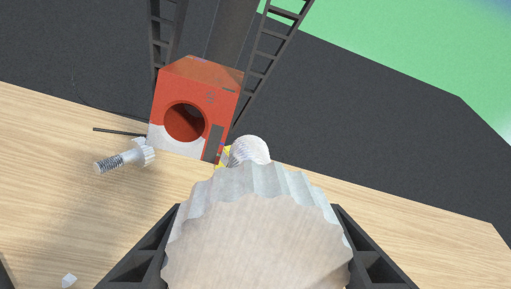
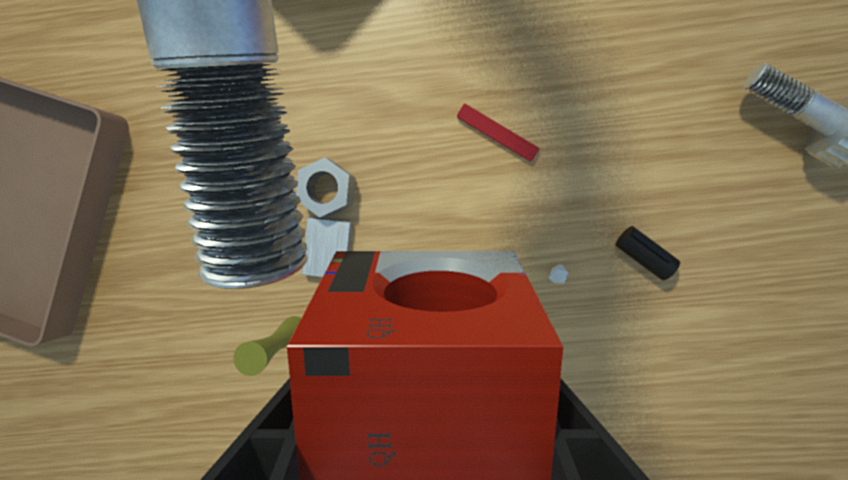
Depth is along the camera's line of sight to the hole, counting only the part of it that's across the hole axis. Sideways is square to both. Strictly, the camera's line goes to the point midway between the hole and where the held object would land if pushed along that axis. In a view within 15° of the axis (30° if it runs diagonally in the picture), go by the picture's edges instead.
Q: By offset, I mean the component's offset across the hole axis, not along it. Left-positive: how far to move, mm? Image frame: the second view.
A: -33.4 mm
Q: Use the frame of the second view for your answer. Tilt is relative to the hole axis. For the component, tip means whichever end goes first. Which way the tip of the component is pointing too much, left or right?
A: It points too much to the right.
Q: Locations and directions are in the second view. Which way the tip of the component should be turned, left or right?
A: It should be turned to the left.
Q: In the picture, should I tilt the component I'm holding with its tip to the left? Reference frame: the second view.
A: Yes
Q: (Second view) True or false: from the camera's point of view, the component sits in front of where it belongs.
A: False
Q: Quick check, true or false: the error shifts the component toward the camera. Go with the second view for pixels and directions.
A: False
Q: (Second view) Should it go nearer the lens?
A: Yes
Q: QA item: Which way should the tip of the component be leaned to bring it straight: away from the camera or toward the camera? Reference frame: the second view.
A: The tip should be leaned 2° toward the camera.
